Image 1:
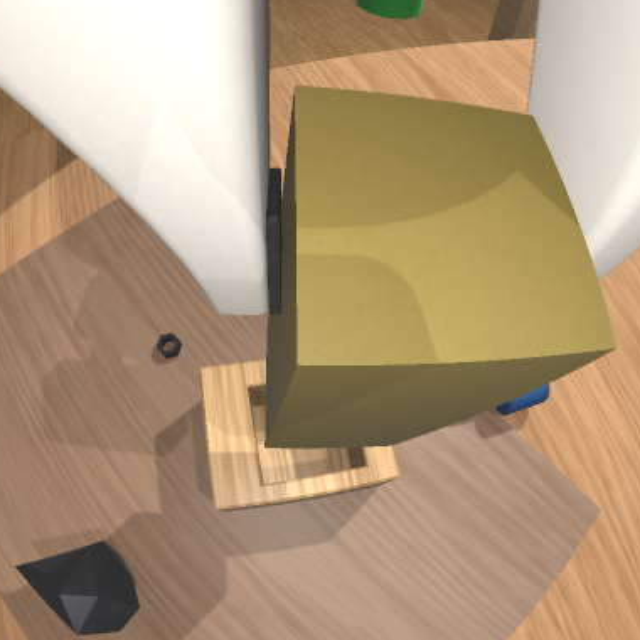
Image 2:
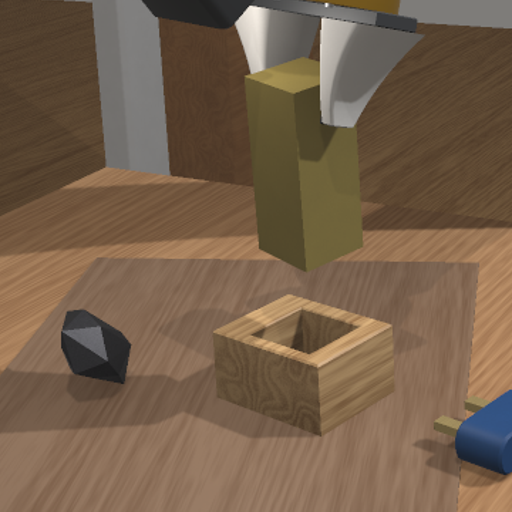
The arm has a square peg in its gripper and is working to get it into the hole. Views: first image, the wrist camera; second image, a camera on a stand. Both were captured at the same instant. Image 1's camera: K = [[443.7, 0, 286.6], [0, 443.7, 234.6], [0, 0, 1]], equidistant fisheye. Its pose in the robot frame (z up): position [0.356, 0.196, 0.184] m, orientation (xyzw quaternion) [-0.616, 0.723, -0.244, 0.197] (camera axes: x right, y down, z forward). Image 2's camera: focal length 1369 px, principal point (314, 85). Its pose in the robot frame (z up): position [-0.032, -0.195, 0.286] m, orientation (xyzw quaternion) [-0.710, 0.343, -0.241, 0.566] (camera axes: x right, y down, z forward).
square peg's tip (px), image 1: (328, 387)
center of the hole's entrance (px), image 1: (305, 426)
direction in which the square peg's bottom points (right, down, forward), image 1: [-0.08, 0.53, 0.84]
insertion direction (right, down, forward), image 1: [-0.02, 0.60, 0.80]
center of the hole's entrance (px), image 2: (305, 329)
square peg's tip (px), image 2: (311, 247)
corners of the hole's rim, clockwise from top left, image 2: (249, 333), (301, 307), (360, 325), (309, 353)
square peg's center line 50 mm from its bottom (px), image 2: (303, 141)
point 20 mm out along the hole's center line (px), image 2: (303, 287)
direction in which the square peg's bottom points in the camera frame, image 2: [0.06, 0.94, 0.34]
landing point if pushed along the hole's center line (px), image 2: (315, 330)
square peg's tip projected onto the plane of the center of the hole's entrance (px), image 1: (316, 419)

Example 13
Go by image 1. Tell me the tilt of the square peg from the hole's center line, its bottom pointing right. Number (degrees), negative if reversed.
-4

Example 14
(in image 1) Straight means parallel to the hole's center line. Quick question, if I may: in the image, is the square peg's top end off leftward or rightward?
It is off 4° rightward.

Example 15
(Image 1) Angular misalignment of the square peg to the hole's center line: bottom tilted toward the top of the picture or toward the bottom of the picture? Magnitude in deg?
up, 4 deg

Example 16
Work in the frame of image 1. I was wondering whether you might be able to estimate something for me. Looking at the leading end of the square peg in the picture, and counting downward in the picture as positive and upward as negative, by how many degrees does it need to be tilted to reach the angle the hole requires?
+4°

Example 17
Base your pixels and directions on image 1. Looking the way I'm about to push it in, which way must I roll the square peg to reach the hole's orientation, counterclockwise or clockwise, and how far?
Counterclockwise, 9°.

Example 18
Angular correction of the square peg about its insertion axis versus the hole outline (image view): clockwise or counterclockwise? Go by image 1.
counterclockwise

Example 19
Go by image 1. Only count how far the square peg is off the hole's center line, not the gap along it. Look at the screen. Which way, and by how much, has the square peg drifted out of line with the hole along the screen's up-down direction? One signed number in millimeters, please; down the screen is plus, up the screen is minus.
-2.4 mm

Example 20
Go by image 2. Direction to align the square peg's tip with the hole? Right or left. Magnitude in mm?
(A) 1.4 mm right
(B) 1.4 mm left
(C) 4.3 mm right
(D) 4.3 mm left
D
